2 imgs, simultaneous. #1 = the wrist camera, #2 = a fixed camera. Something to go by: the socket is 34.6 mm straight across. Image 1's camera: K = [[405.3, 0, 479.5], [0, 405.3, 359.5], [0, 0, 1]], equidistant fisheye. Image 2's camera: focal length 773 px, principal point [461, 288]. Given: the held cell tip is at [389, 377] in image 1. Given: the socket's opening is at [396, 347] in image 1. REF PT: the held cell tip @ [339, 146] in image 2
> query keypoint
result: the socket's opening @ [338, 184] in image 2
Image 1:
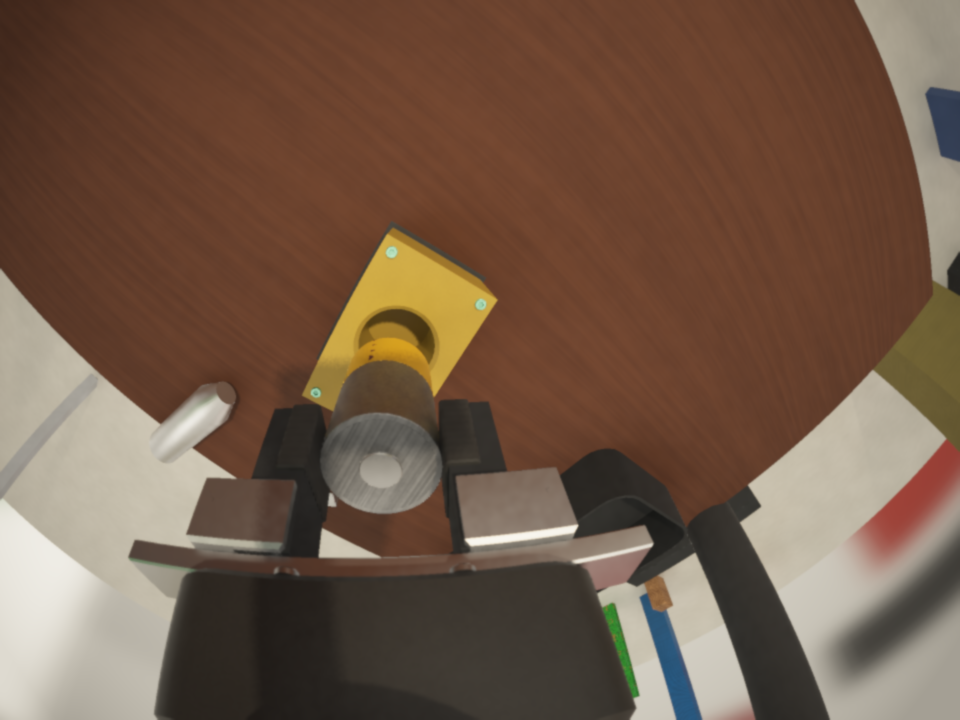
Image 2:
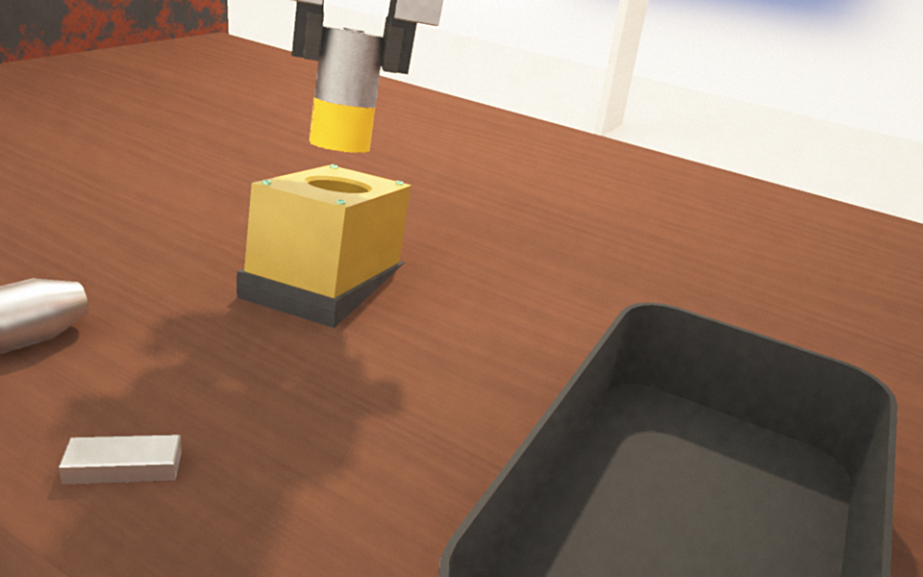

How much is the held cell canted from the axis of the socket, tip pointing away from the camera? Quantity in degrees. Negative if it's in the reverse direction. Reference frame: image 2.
-1

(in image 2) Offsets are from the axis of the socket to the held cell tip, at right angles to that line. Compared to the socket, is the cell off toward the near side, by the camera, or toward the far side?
Toward the near side, 4.5 mm.

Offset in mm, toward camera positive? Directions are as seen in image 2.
4.5 mm
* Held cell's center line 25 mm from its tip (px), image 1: [386, 406]
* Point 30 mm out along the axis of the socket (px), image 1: [393, 375]
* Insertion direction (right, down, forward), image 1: [-0.16, -0.37, 0.92]
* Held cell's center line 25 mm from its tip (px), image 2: [345, 100]
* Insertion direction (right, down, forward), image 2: [-0.17, 0.93, 0.32]
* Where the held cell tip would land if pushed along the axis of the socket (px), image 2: [334, 185]
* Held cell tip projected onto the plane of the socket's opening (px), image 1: [391, 356]
